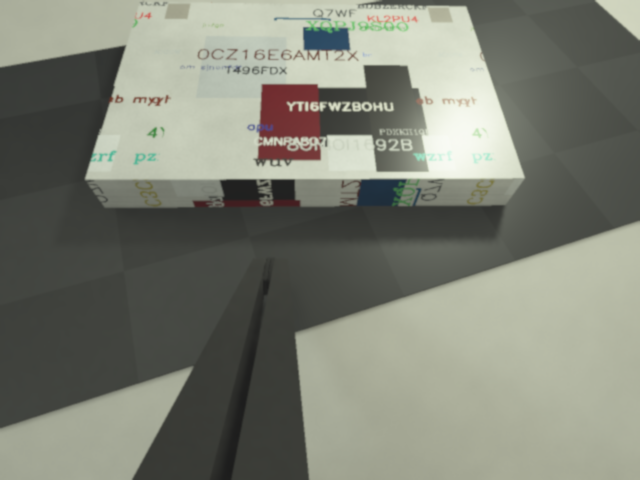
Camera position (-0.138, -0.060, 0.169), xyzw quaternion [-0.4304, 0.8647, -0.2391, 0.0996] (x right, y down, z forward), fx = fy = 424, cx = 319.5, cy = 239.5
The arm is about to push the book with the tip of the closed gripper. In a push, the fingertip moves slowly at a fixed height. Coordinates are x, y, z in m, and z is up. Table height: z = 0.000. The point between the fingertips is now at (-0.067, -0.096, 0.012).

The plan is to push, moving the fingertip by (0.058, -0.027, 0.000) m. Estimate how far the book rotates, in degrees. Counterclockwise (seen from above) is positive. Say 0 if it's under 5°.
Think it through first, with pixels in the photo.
The push goes from (271, 264) to (249, 149).
In the photo, it goes mostly up.
The center of mass is at (307, 94).
The push's line passes left of the center of mass.
Pushing up, left of the center of mass, turns it clockwise.
Answer: -9
